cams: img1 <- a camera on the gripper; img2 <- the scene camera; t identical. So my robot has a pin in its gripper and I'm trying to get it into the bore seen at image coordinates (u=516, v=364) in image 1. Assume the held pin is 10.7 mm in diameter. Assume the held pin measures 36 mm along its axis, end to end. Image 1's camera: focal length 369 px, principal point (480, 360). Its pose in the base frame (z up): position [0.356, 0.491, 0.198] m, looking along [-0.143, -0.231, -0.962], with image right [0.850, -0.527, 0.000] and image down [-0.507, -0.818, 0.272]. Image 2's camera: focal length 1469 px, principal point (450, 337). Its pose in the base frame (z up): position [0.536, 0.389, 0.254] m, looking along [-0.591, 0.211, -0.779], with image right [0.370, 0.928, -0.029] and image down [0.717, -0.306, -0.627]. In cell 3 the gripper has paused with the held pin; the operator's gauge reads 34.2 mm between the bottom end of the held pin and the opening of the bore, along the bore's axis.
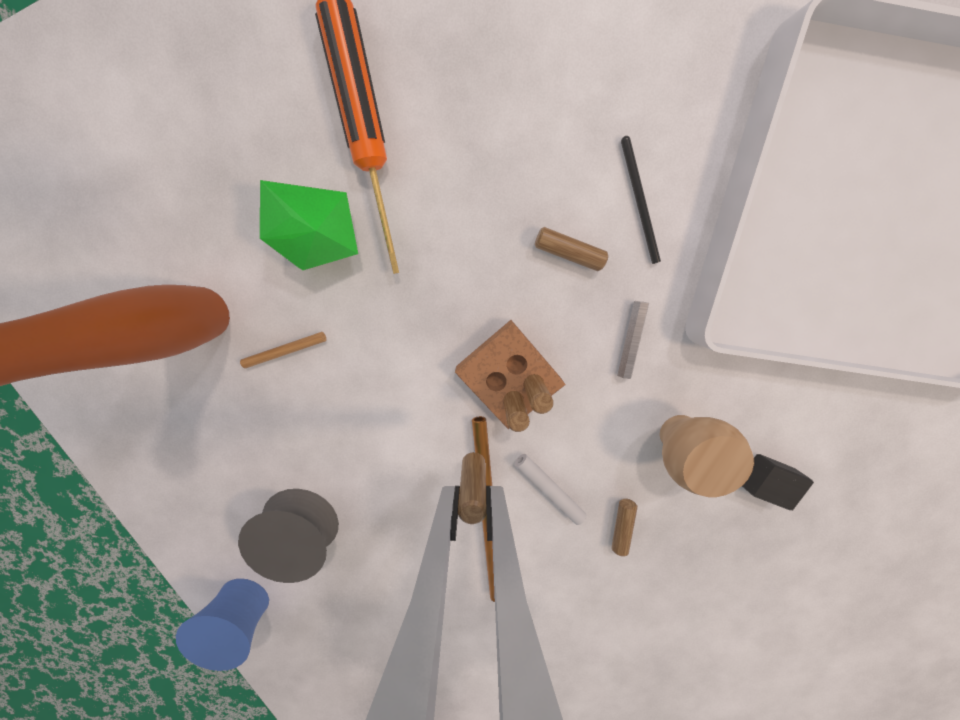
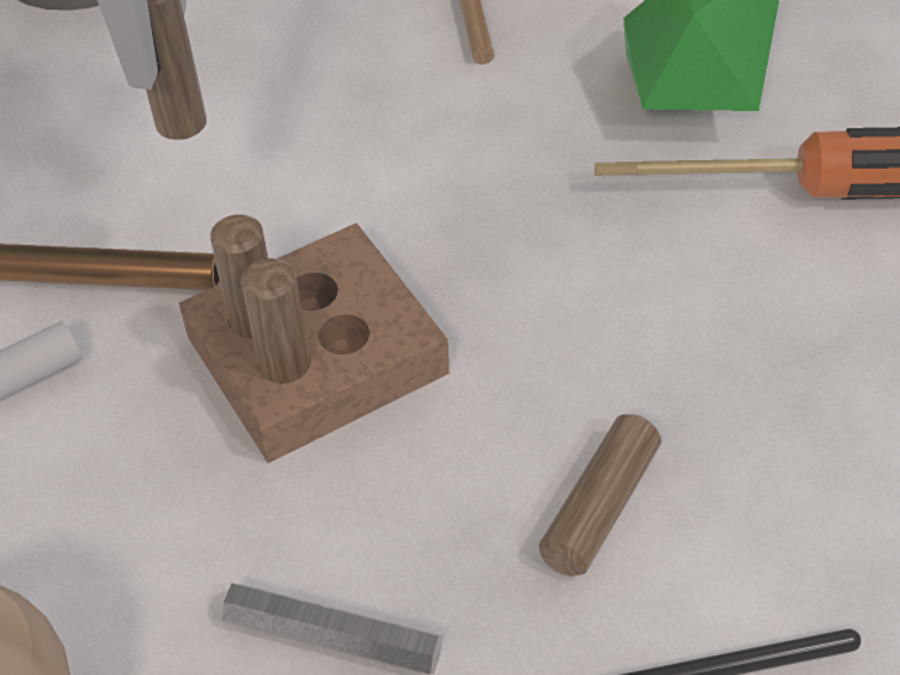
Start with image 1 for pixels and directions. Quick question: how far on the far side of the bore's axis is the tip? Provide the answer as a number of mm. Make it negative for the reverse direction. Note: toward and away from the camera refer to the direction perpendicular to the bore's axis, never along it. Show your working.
Image 1: tip at (473, 461), bore at (516, 364)
Image 2: tip at (182, 126), bore at (343, 334)
Let g be the gap along the axis, d the offset away from image 1's camera, and s the offset to the right in image 1
s ≈ -26.2 mm
In image 1 it looks 35.7 mm out along the axis: 0.3 g + 0.93 d + 0.21 s = 35.7
In image 2 it looks 47.0 mm out along the axis: 0.63 g + 0.16 d - 0.76 s = 47.0
Solving: g = 34.6 mm, d = 33.1 mm
Answer: 33.1
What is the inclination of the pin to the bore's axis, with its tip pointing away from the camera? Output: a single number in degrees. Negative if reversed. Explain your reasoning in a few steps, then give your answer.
Tip at (473, 461)
30 mm back along its center line: (472, 503)
If it were straight, that would be at (472, 503)
The difference has a component of 0.6 px away from the camera
At about 2.25 px/mm, that's 0.6 / 2.25 = 0.3 mm
Its tail end leans asin(0.3 / 30) = 1° that way, so its tip points towards the camera
Answer: -1
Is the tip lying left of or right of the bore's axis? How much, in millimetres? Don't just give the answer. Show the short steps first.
Tip at (473, 461), bore at (516, 364)
Gap along the axis ≈ 34.2 mm
Pushed straight in, it lands at (474, 427)
Its miss has a component of 48.8 px left
Scale that way ≈ 1.86 px/mm
Offset = 48.8 / 1.86 = 26.2 mm
Answer: Left, 26.2 mm
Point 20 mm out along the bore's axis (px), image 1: (521, 376)
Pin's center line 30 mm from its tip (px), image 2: (153, 9)
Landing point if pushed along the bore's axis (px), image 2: (208, 238)
